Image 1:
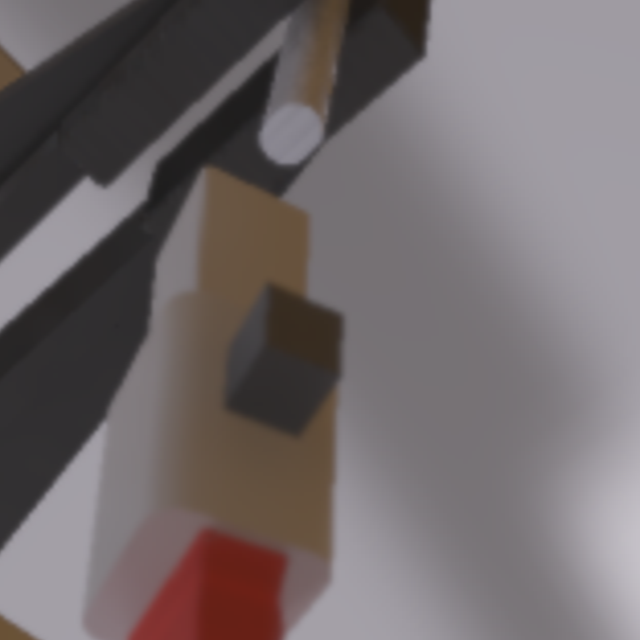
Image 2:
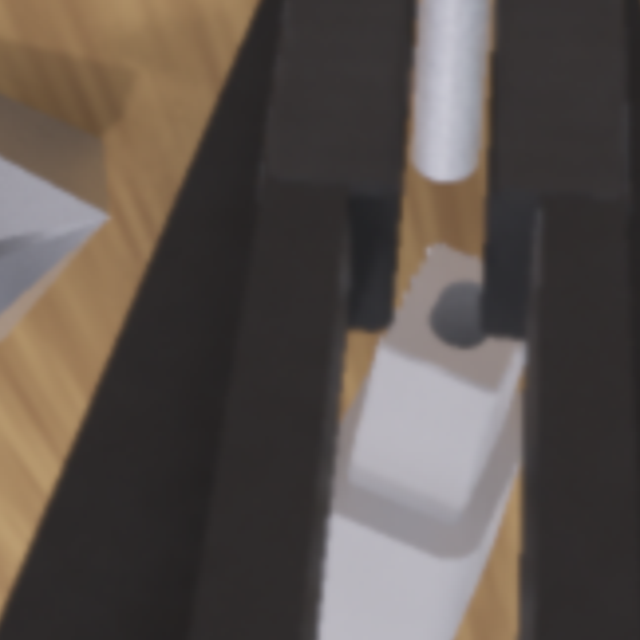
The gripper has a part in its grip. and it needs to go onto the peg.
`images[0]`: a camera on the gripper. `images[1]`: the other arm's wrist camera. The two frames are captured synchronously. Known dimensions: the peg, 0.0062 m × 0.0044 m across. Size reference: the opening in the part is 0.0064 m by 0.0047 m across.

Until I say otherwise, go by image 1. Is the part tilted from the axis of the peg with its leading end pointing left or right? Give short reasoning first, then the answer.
Leading end at [232, 238]
30 mm back along its center line: [210, 526]
If it were straight, that would be at [168, 497]
The difference has a component of 47.4 px right
At about 14.22 px/mm, that's 47.4 / 14.22 = 3.3 mm
Its tail end leans asin(3.3 / 30) = 6° that way, so its leading end points left
Answer: left

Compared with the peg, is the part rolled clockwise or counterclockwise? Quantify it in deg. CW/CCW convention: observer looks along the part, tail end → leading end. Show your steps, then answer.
Across its leading end, its midline runs from [179, 214] to [284, 261]
Matched to the peg, that would run from [187, 203] to [275, 271]
So it's rolled about 16° counterclockwise
Answer: 16° counterclockwise

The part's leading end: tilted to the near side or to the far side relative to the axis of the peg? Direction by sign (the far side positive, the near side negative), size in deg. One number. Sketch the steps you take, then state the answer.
Leading end at [232, 238]
30 mm back along its center line: [210, 526]
If it were straight, that would be at [168, 497]
The difference has a component of 18.6 px to the far side
At about 9.72 px/mm, that's 18.6 / 9.72 = 1.9 mm
Its tail end leans asin(1.9 / 30) = 4° that way, so its leading end points to the near side
Answer: -4

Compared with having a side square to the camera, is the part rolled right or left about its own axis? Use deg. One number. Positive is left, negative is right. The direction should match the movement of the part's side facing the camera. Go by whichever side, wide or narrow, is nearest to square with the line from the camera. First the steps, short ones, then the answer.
Across its leading end, its midline runs from [179, 214] to [284, 261]
Square to the camera, that would run from [175, 229] to [289, 246]
So it's rolled about 20° right
Answer: -20
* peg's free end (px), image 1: [291, 134]
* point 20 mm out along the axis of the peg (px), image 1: [259, 276]
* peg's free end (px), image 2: [446, 147]
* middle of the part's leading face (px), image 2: [464, 314]
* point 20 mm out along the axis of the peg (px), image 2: [435, 329]
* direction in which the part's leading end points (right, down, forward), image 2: [0.19, -0.73, -0.66]
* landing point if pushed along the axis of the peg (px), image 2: [475, 170]
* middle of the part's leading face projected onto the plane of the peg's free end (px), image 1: [259, 130]
